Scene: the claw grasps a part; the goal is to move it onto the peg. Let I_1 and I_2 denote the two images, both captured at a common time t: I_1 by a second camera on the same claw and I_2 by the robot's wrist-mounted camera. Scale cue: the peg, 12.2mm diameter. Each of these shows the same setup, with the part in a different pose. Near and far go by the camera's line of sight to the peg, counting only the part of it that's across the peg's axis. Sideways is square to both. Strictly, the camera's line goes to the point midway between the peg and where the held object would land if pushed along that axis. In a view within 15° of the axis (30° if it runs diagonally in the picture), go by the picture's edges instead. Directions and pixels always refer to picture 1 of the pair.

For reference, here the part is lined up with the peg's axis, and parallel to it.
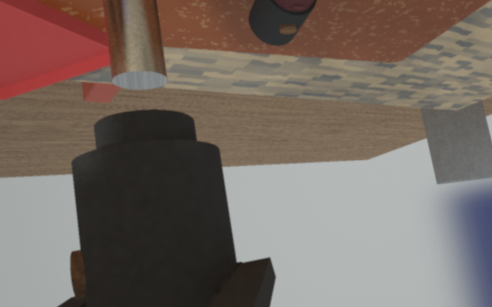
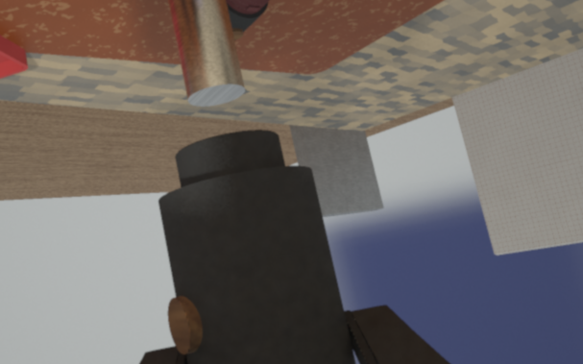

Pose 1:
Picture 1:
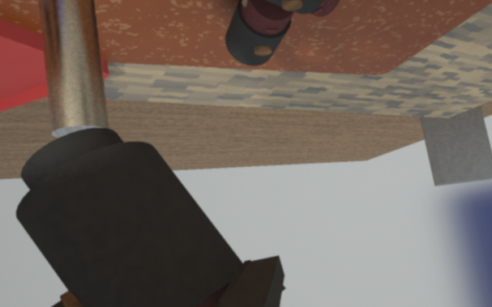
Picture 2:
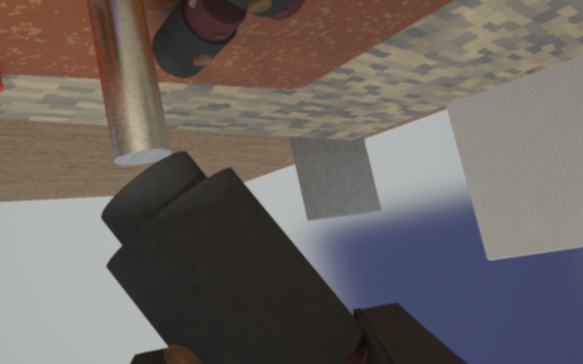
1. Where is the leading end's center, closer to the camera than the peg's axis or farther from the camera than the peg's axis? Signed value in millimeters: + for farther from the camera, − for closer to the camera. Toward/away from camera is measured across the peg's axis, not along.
-3

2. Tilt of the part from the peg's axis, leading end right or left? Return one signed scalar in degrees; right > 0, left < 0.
-24

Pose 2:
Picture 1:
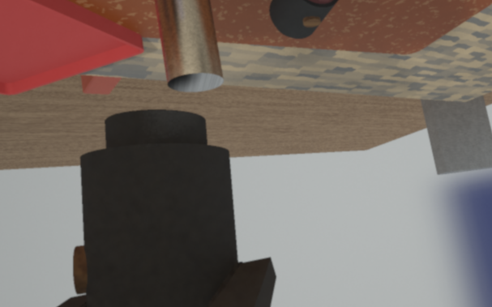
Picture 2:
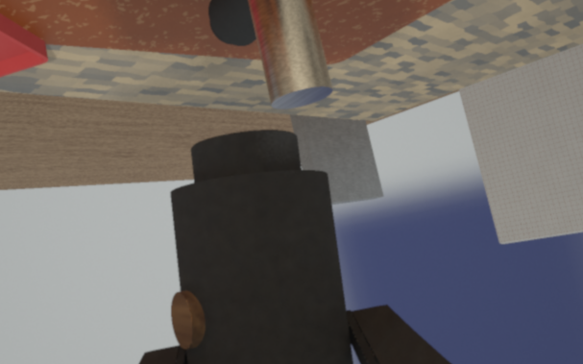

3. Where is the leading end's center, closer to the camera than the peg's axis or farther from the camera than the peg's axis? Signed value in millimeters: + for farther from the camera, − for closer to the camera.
10

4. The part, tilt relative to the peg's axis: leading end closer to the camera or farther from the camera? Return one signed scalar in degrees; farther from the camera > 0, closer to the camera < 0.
-3

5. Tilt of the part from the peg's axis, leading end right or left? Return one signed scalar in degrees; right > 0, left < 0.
4

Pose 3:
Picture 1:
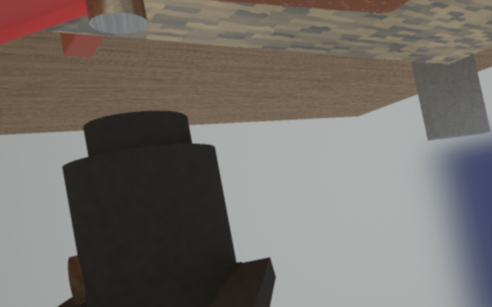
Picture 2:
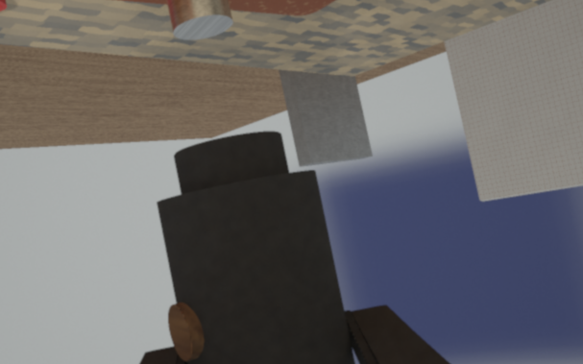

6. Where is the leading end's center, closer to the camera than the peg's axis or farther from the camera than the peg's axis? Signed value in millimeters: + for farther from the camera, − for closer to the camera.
0

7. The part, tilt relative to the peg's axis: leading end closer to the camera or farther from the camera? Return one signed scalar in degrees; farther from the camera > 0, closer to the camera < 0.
0

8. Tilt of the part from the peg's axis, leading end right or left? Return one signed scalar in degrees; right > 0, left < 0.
0

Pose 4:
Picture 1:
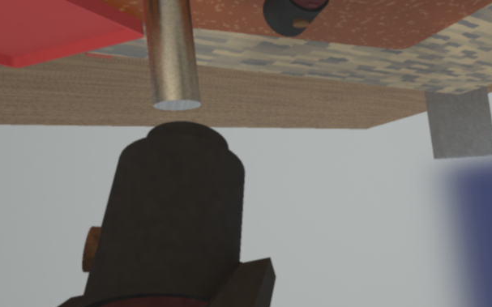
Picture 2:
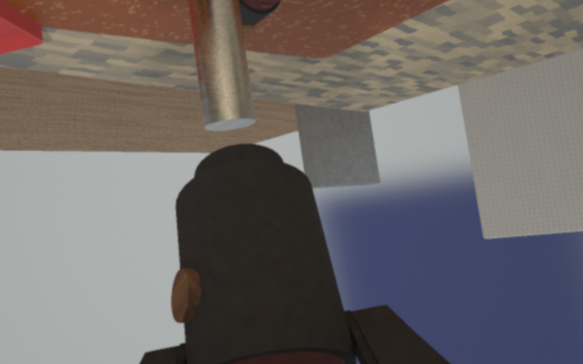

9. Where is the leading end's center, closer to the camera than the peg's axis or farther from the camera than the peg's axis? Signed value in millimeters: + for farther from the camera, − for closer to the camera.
2

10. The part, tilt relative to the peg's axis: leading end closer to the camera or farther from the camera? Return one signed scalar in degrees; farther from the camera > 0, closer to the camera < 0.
28

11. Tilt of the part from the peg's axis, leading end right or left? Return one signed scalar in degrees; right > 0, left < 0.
11

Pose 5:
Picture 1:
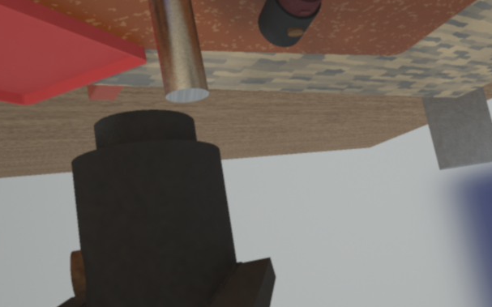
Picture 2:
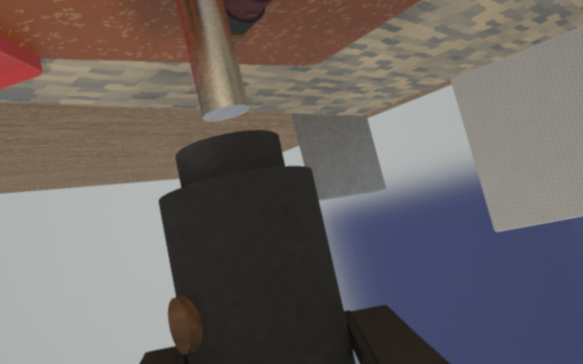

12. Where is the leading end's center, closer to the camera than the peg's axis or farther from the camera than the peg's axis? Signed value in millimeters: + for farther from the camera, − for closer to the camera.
-20

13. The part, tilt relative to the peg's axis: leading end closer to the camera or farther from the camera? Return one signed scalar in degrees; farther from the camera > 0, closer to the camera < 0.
1

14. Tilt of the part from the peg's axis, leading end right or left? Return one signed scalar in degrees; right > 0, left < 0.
2
